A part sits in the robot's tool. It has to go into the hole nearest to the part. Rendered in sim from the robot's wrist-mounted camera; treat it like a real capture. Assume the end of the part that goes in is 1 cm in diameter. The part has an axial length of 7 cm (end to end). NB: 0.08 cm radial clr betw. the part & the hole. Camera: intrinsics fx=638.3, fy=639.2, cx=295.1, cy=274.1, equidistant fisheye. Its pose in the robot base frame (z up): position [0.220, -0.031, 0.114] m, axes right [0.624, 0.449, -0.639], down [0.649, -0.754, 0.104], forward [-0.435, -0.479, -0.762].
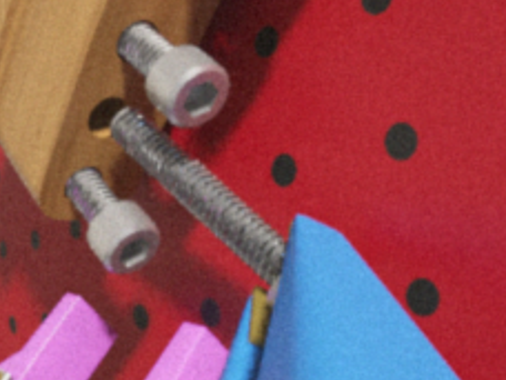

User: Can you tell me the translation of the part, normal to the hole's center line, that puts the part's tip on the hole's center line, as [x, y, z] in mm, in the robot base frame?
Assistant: [0.0, 0.0, 3.6]
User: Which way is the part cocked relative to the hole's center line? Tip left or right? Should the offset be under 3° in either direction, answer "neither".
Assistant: left
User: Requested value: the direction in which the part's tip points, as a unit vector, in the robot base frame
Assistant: [-0.99, 0.01, 0.14]
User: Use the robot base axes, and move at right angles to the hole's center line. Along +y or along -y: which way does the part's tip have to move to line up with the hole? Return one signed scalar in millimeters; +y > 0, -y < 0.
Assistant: 0.0
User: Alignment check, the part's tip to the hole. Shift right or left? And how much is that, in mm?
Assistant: left, 2.0 mm
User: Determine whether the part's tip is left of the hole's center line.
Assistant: no
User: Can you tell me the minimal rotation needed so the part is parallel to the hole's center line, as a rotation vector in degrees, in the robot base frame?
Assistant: [0, -8, 1]
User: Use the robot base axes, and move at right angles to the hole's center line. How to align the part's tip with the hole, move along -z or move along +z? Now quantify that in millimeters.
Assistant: +z, 3.6 mm
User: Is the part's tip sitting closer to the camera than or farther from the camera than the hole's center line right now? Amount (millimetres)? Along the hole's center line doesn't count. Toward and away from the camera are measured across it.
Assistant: farther, 2.9 mm
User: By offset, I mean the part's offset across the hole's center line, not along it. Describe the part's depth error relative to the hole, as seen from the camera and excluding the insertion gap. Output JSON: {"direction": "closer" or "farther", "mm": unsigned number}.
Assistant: {"direction": "farther", "mm": 2.9}
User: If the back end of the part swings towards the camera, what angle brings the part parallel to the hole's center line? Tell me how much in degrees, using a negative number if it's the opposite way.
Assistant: 7
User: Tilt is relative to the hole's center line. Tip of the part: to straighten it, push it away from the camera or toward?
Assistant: Away
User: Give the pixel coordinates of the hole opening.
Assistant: [108, 116]
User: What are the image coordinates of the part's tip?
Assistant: [125, 122]
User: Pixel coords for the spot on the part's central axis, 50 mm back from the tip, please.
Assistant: [261, 247]
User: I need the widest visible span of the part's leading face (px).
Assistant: 38 px
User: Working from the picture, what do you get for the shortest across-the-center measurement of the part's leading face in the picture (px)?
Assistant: 24 px
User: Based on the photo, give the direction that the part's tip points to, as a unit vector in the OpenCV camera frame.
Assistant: [-0.70, -0.64, 0.32]
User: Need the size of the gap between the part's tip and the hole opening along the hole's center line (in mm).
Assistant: 2.6 mm
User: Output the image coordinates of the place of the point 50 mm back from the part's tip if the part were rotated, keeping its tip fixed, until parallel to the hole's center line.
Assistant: [241, 249]
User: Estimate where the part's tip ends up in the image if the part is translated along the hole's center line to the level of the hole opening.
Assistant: [120, 117]
